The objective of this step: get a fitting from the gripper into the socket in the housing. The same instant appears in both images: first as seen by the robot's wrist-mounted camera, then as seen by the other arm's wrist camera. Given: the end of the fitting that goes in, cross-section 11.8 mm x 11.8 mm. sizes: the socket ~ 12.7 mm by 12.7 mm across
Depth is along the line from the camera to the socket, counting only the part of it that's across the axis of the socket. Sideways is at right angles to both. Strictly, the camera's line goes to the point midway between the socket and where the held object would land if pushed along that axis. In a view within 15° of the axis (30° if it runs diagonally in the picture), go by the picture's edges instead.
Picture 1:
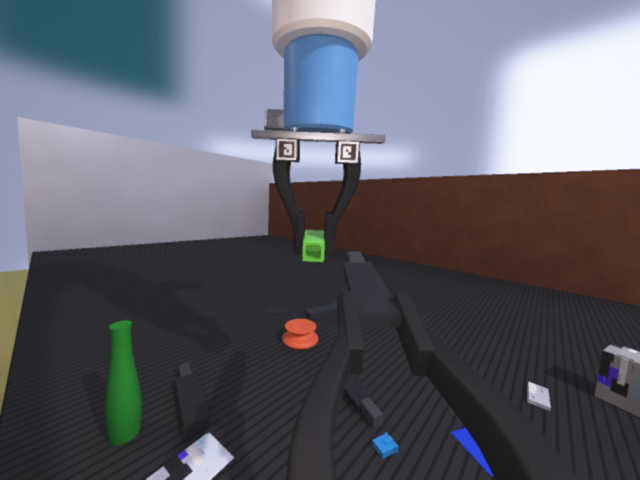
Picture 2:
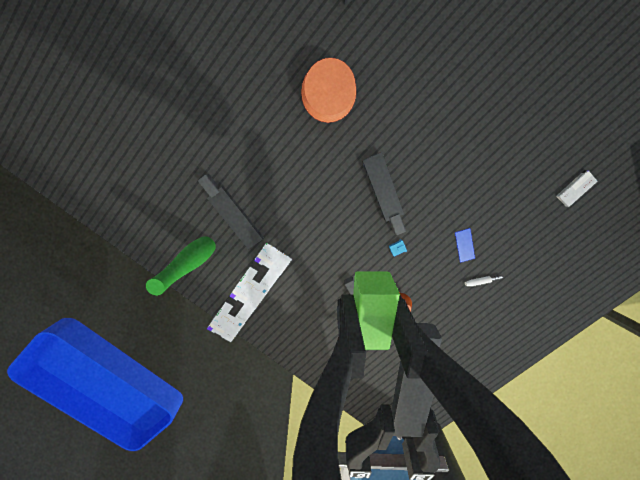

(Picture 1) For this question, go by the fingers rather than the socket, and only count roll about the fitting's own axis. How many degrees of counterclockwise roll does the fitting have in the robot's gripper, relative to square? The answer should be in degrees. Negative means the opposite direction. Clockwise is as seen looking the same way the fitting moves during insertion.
0

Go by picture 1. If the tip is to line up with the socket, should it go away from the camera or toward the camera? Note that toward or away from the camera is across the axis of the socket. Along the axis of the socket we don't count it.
toward

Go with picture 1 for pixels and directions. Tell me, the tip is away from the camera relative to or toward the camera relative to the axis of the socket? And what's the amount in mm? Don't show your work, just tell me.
10 mm away

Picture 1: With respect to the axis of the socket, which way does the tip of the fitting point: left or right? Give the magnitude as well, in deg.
1° left

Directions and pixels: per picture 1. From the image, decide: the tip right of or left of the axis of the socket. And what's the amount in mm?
32 mm right

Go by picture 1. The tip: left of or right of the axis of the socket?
right

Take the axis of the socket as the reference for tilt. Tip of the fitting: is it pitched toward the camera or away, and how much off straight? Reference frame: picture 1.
Away, 2°

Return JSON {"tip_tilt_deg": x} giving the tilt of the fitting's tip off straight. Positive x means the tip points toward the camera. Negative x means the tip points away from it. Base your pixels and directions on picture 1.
{"tip_tilt_deg": -2}

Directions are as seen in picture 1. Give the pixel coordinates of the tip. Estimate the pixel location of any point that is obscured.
(353, 258)

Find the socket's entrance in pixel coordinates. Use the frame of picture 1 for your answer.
(313, 251)

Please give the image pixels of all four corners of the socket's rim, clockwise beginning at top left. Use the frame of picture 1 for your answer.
(305, 244), (321, 244), (320, 259), (305, 258)

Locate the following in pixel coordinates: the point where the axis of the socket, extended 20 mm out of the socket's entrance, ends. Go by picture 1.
(312, 261)

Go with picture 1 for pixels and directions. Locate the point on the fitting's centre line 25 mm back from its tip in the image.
(357, 269)

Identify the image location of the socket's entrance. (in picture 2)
(369, 335)

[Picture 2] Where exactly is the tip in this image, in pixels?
(427, 330)

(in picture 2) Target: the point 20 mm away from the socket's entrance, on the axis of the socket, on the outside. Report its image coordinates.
(365, 360)

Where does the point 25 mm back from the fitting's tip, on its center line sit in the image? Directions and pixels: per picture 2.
(420, 363)

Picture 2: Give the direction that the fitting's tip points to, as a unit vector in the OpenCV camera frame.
[0.00, -0.92, -0.39]

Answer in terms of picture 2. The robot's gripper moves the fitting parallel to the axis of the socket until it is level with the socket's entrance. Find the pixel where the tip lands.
(428, 330)

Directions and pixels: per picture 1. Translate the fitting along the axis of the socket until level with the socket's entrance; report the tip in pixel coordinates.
(353, 257)

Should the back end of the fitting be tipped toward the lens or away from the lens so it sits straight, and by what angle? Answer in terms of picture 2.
Away from the lens, 2°
